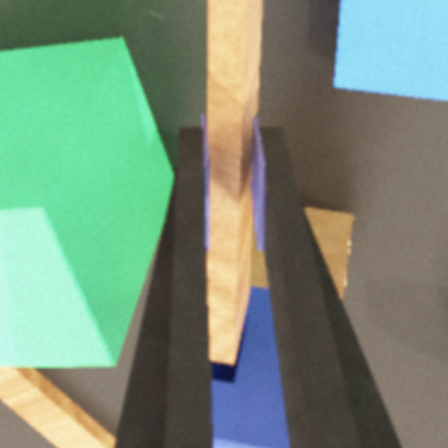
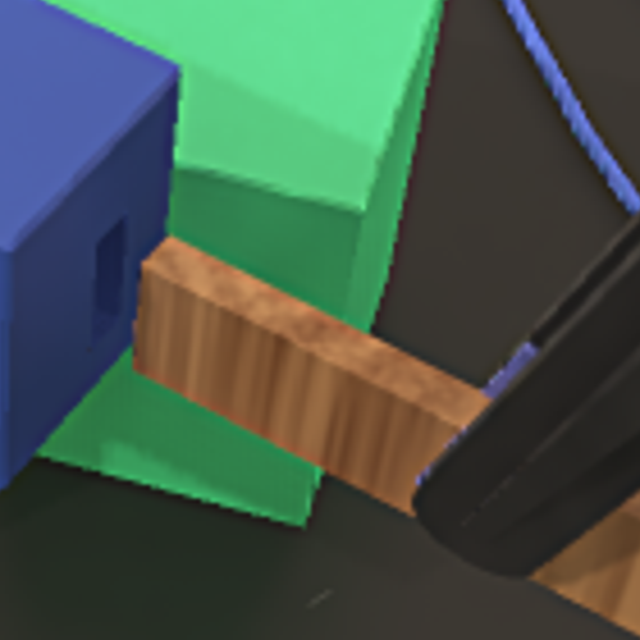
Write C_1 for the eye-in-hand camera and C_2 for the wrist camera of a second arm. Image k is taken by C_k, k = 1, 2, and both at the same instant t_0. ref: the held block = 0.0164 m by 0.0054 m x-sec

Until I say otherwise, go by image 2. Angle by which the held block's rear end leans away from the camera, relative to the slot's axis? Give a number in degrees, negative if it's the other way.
0

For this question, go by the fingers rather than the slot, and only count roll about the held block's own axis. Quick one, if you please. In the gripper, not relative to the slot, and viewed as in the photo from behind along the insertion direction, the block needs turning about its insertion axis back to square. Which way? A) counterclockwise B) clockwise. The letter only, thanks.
A

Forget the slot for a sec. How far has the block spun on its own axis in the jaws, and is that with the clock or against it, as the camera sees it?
13 degrees with the clock

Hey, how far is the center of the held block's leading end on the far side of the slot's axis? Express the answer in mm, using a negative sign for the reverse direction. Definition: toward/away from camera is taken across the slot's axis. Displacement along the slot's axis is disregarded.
0.0

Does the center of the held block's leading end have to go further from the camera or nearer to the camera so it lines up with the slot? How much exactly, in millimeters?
0.0 mm

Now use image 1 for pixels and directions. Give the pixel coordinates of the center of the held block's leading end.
(227, 327)

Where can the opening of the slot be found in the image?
(227, 345)

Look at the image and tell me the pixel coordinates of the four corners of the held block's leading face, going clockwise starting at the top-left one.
(221, 293), (248, 297), (233, 364), (205, 359)

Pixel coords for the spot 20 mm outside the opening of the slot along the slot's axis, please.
(228, 274)

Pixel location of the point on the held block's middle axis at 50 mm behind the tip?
(233, 128)

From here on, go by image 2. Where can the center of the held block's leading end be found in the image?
(148, 302)

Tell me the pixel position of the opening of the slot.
(108, 282)

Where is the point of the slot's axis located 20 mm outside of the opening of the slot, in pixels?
(266, 362)

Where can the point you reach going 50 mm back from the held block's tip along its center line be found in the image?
(561, 514)

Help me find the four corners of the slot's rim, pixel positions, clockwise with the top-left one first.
(128, 210), (119, 318), (90, 351), (97, 243)

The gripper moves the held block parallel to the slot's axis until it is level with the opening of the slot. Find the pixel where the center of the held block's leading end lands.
(108, 282)

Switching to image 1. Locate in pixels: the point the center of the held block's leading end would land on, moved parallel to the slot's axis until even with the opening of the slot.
(227, 345)
